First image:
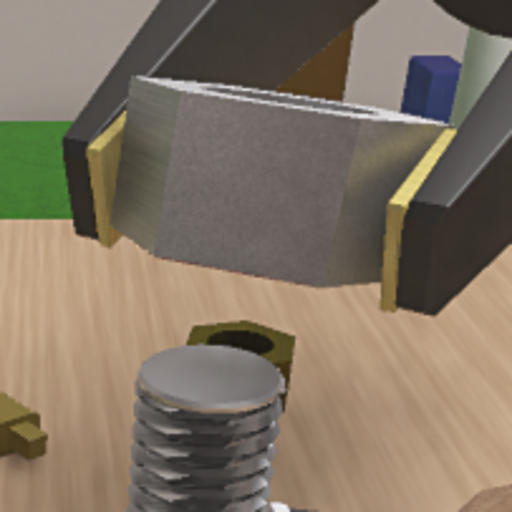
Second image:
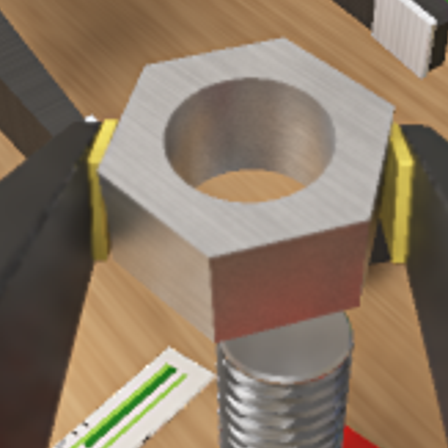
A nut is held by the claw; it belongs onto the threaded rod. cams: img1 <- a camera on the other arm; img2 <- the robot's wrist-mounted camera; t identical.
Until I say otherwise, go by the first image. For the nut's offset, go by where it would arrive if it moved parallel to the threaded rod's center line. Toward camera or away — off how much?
3.8 mm toward the camera.
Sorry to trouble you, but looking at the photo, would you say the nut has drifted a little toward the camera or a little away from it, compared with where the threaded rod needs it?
toward
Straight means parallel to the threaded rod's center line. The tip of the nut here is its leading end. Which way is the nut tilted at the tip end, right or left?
Left
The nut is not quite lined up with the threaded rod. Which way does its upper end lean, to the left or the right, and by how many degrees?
To the right, 5°
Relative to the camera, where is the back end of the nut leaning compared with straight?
Away from the camera
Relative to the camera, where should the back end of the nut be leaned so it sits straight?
Toward the camera
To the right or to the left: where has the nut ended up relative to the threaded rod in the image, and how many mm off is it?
To the right, 4.8 mm
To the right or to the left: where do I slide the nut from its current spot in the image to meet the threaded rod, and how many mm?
To the left, 4.8 mm
